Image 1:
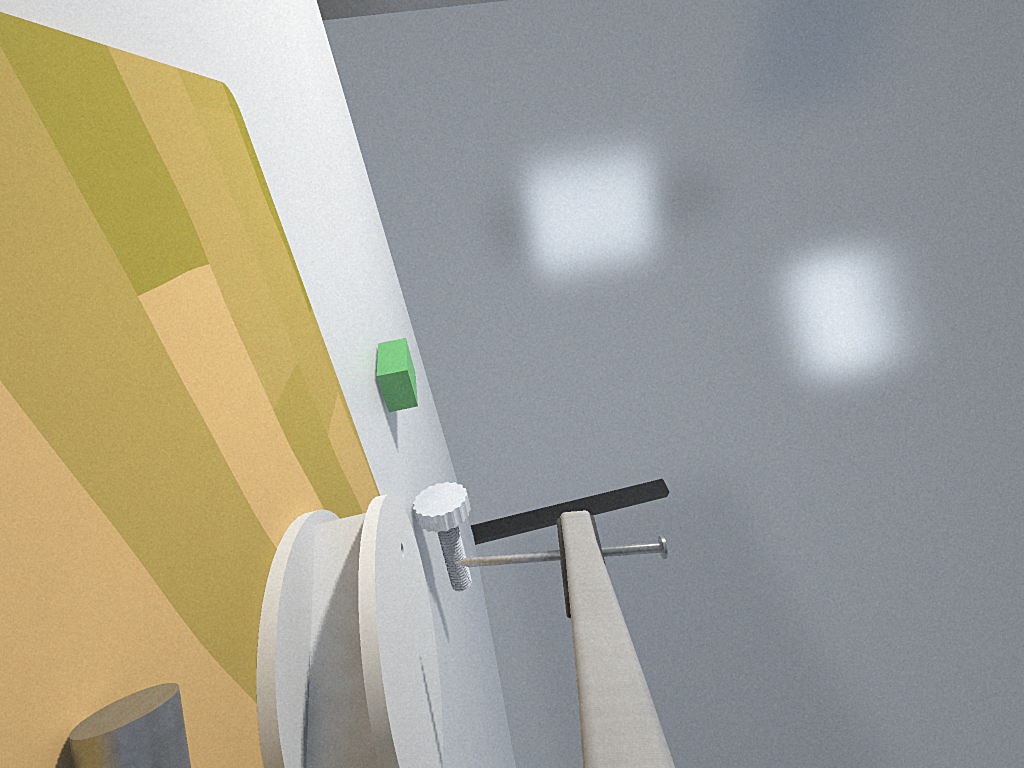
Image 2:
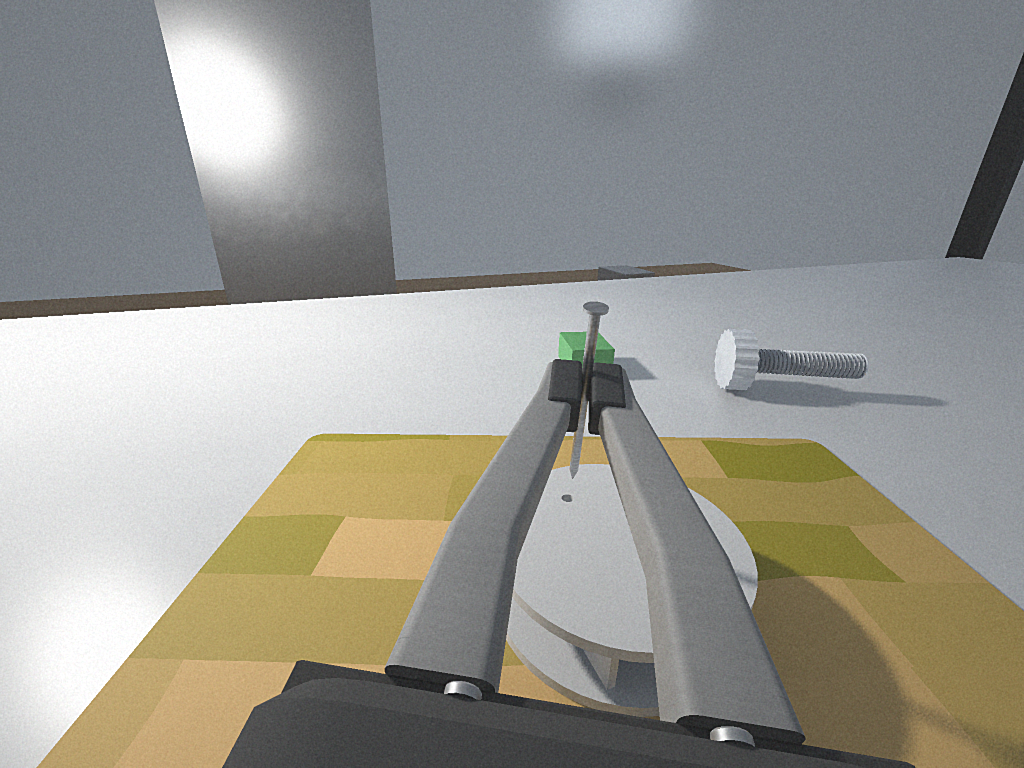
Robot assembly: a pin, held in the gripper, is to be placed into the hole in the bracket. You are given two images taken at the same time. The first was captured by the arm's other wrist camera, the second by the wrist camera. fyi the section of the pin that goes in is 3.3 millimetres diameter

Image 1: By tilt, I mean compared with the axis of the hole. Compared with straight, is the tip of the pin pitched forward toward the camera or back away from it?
The tip is pitched back away from the camera.

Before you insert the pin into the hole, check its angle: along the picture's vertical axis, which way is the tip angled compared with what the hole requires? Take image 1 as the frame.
Up

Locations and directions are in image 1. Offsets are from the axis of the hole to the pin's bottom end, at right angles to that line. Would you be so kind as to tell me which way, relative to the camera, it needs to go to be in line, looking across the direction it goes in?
Away from the camera

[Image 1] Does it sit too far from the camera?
No.

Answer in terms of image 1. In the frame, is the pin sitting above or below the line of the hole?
Below

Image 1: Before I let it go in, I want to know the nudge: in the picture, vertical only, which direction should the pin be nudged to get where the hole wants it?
Up

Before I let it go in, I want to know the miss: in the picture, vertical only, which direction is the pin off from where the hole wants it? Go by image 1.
Down
